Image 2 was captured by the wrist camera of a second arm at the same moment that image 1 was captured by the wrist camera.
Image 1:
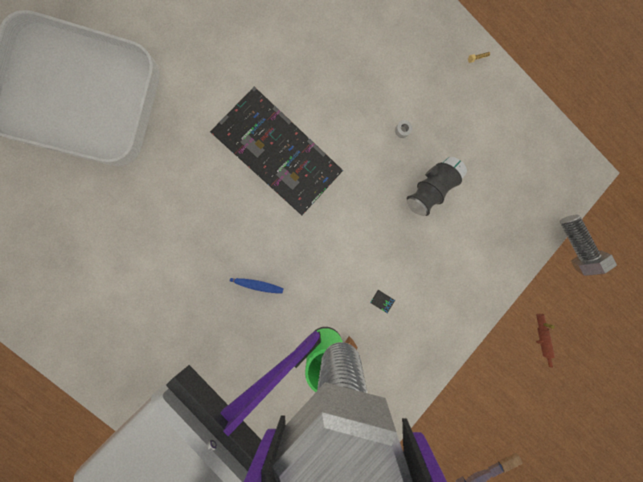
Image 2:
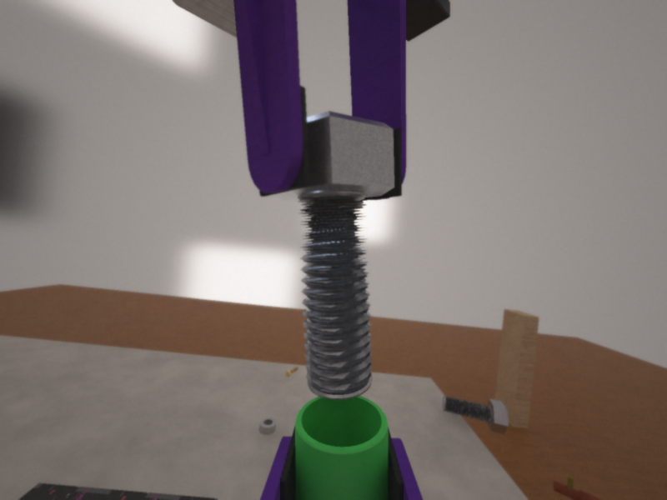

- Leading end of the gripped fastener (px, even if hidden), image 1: (341, 360)
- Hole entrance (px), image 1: (327, 372)
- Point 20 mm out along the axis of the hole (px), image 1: (329, 393)
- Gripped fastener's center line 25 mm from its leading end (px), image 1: (342, 387)
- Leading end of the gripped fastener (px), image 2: (339, 381)
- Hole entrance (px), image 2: (341, 417)
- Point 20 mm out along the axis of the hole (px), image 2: (341, 340)
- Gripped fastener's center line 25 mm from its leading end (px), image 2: (336, 299)
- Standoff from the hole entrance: 4 mm
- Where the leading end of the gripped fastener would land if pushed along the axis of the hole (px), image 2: (339, 395)
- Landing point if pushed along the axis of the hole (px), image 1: (340, 357)

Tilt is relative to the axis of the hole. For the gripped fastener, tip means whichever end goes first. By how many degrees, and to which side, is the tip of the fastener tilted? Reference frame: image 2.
2° to the right

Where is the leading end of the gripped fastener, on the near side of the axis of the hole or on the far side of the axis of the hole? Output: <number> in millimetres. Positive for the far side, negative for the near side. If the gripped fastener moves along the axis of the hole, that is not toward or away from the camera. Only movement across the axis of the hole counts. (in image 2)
10

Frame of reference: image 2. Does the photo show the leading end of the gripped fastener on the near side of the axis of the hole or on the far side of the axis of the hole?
Far side

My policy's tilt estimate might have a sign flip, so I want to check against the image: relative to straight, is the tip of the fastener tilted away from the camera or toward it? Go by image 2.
The tip is tilted away from the camera.
